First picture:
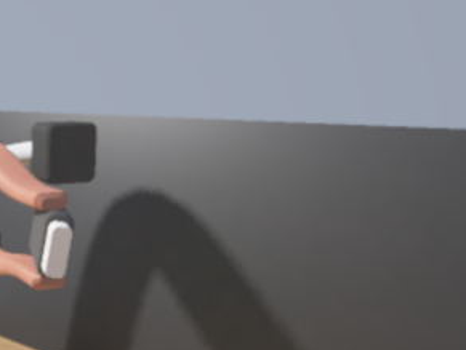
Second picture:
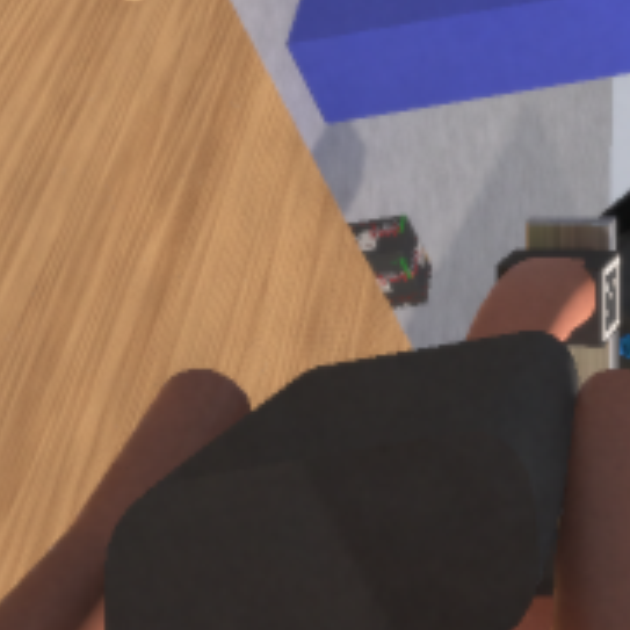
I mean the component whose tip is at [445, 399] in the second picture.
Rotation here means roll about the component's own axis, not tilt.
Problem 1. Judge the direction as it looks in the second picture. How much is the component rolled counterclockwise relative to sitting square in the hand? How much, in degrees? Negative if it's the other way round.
9

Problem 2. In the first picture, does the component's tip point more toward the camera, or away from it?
Toward
